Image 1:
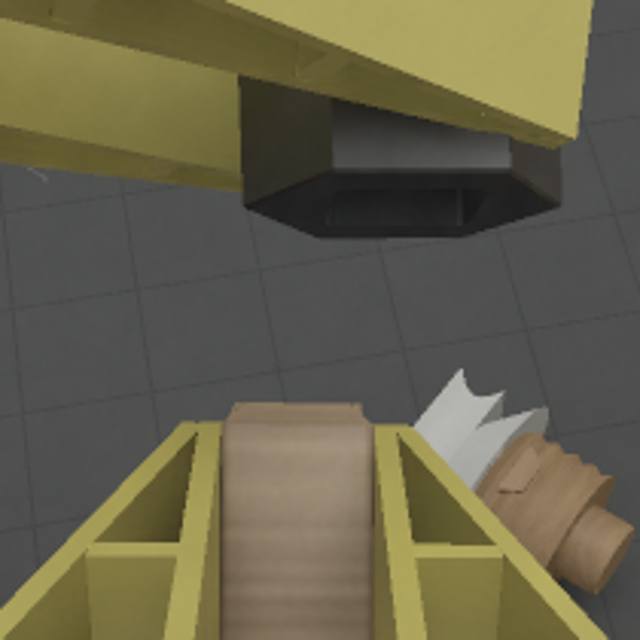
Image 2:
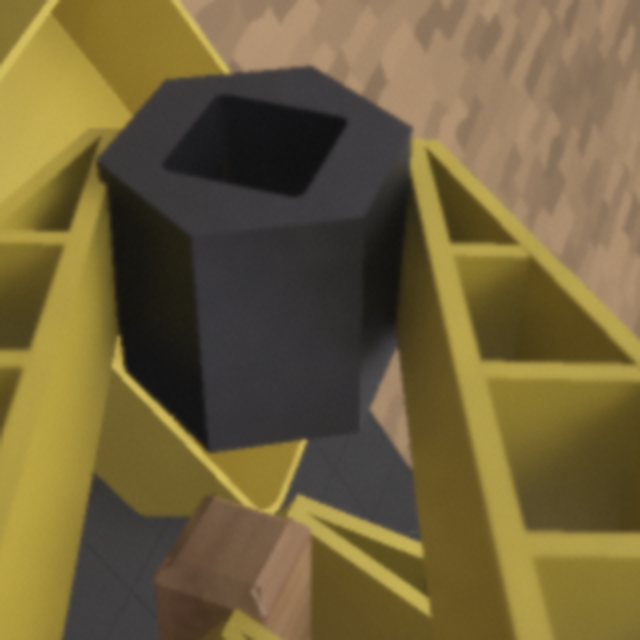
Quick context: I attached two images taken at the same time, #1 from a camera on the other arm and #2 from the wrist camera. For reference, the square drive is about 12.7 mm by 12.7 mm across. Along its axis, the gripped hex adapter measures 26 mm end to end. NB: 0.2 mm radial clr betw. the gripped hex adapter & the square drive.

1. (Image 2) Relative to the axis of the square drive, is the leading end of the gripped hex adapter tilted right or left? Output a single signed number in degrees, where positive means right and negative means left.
1
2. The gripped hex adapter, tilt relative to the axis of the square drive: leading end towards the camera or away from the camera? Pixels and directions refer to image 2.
Away
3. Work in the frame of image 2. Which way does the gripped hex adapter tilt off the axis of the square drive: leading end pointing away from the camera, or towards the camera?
Away
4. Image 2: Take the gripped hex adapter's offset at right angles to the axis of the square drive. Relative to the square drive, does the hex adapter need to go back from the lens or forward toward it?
Forward toward the lens, 8.3 mm.
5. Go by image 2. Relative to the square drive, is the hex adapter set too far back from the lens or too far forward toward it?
Too far back from the lens, 8.3 mm.
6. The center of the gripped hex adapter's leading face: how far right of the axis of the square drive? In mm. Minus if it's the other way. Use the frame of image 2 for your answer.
4.0
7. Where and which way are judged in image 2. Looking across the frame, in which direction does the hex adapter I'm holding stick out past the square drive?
To the right.
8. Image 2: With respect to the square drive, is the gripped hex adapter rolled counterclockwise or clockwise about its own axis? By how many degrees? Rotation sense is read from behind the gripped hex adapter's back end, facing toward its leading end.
Counterclockwise, 2°
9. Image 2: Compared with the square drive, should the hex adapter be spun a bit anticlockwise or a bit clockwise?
clockwise
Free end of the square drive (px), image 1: [298, 409]
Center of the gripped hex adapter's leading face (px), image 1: [405, 208]
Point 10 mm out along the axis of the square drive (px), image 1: [298, 293]
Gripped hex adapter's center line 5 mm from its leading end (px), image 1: [403, 151]
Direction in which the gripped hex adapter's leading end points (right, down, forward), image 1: [0.04, 1.00, 0.00]
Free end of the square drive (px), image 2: [232, 540]
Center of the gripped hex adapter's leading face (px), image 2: [265, 355]
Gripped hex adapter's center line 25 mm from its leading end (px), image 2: [257, 149]
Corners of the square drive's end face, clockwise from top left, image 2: [209, 490], [299, 518], [258, 594], [163, 563]
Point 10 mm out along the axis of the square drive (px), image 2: [229, 472]
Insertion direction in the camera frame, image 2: [-0.02, 0.82, 0.57]
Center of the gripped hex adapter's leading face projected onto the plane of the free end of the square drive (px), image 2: [268, 478]
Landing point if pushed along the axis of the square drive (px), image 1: [404, 410]
